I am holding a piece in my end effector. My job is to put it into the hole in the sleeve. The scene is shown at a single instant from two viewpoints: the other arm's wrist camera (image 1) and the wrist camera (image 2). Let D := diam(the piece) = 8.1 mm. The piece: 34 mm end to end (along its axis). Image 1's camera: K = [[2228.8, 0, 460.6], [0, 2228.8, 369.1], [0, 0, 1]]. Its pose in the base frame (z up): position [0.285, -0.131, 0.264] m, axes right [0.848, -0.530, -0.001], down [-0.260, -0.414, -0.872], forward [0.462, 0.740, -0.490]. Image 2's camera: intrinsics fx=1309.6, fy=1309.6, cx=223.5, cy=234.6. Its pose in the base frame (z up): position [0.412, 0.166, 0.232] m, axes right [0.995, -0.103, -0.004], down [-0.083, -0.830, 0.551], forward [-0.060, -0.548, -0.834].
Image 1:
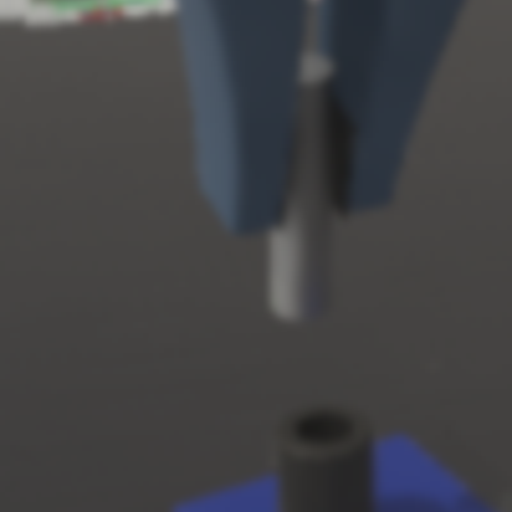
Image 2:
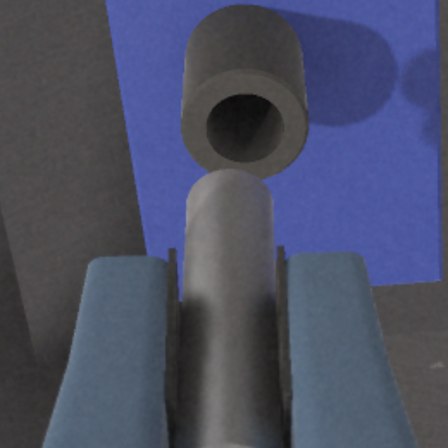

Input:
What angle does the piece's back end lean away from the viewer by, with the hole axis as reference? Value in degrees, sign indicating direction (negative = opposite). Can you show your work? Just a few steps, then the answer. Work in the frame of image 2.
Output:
If it were straight, the piece would be seen about 32° from end-on
It's seen about 36° from end-on
Its back end leans 36 - 32 = 4° away from the viewer, so its tip points toward the viewer
Final answer: 4

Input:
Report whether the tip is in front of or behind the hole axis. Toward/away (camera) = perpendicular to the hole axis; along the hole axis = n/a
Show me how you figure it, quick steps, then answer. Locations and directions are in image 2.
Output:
Image 2: tip at (230, 204), hole at (244, 128)
Image 1: tip at (302, 303), hole at (324, 428)
Let g be the gap along the axis, d the offset away from image 2's camera, and s the offset to the right in image 2
s ≈ -1.6 mm
In image 2 it looks 7.1 mm out along the axis: 0.48 g + 0.88 d + 0.01 s = 7.1
In image 1 it looks 16.5 mm out along the axis: 0.86 g - 0.47 d + 0.2 s = 16.5
Solving: g = 18.5 mm, d = -2.0 mm
Final answer: In front
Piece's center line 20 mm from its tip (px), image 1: (300, 169)
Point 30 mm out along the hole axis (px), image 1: (316, 227)
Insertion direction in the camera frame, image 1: [0.00, 0.87, 0.49]
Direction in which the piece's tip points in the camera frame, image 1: [-0.03, 0.84, 0.55]
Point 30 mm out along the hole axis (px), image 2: (248, 295)
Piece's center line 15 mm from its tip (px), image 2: (229, 309)
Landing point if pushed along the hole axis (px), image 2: (230, 111)
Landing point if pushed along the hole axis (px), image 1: (307, 423)
